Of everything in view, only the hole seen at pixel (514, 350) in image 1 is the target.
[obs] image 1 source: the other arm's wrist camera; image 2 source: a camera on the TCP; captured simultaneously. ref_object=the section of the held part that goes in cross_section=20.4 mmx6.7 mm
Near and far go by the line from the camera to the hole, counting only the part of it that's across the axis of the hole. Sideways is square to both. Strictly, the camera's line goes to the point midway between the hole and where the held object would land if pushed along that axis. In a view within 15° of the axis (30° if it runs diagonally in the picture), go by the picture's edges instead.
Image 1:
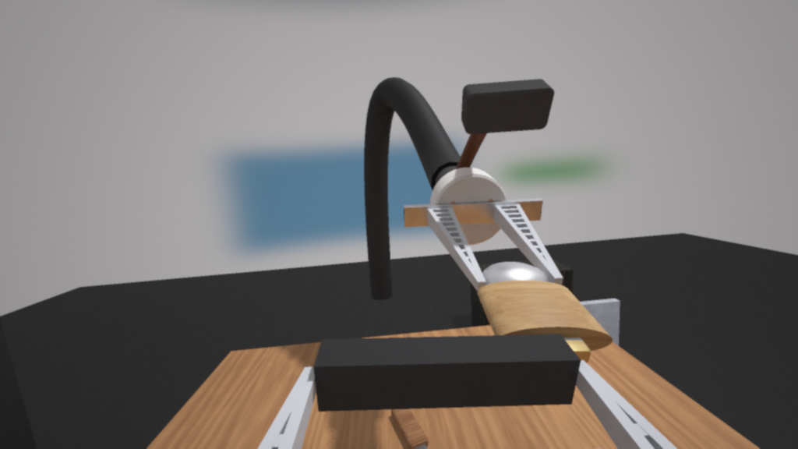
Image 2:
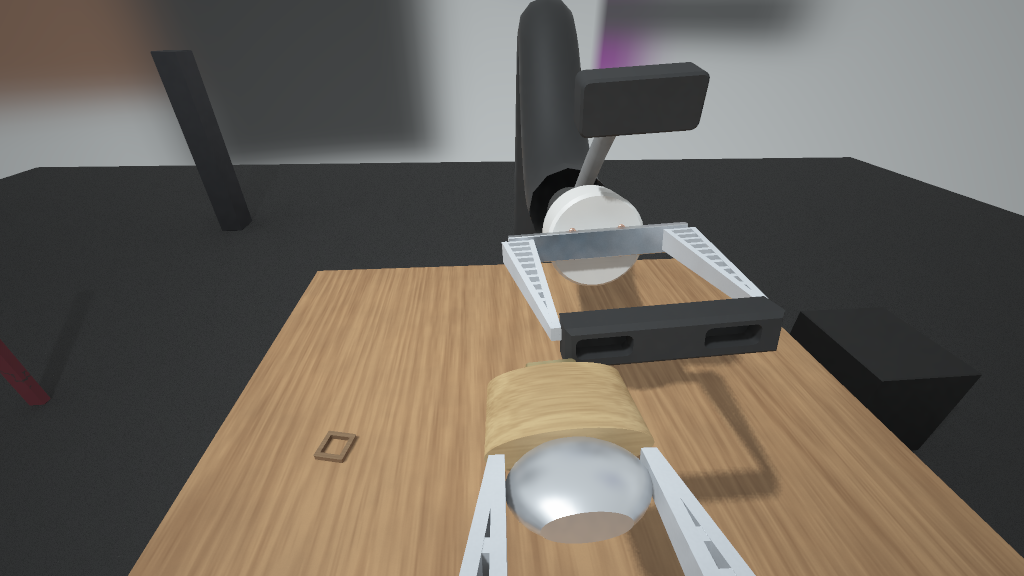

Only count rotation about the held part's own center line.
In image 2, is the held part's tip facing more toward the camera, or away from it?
Away

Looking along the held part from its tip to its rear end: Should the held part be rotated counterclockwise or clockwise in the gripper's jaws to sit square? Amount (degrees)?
Counterclockwise, 4°
